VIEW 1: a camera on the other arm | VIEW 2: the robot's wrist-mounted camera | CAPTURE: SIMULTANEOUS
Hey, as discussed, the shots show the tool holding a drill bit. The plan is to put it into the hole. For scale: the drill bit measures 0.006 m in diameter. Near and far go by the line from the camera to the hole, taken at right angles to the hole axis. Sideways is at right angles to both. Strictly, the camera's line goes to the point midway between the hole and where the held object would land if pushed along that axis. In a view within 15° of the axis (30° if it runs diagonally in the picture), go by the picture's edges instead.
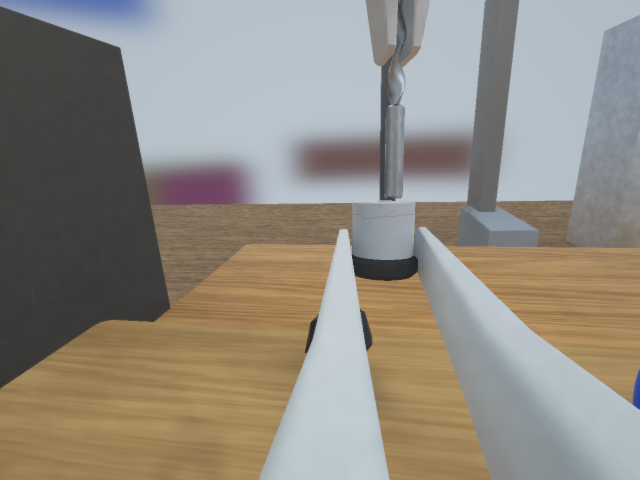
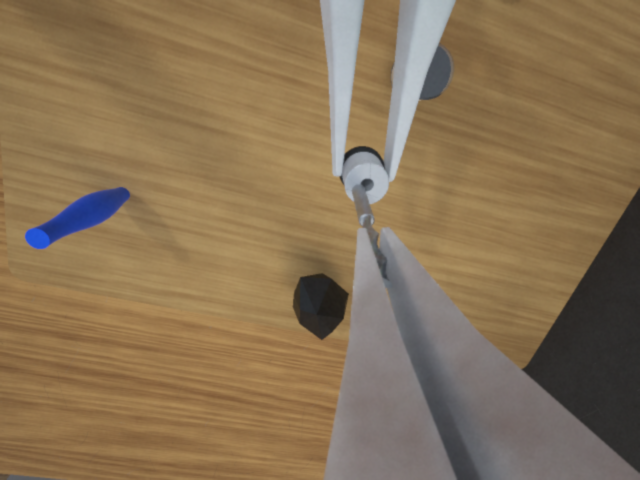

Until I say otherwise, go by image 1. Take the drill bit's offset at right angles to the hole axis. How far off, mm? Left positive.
-3.2 mm

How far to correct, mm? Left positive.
3.2 mm

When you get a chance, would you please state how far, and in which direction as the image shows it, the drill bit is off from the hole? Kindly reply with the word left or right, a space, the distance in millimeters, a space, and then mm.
right 3.2 mm

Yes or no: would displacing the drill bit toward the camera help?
Yes
